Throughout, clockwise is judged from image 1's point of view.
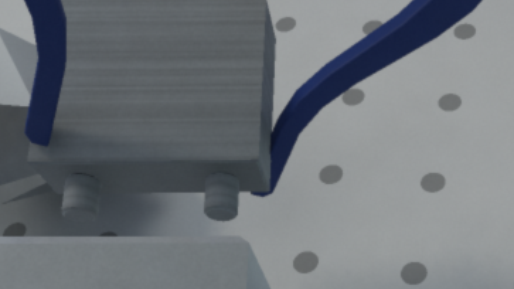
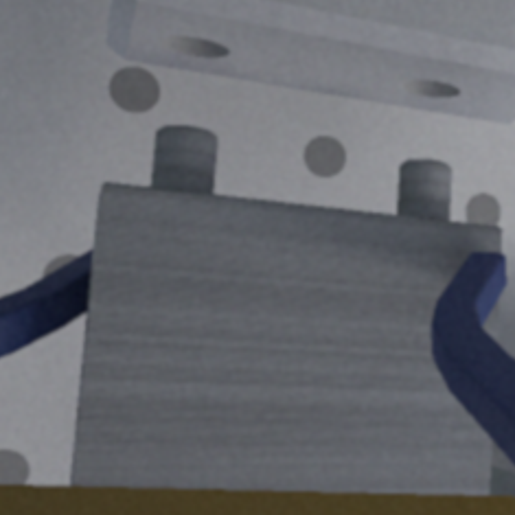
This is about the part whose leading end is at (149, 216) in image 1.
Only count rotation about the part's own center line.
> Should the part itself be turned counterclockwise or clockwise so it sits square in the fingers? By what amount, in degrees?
Clockwise, 30°
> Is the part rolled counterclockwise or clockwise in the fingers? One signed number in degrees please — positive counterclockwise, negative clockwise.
30
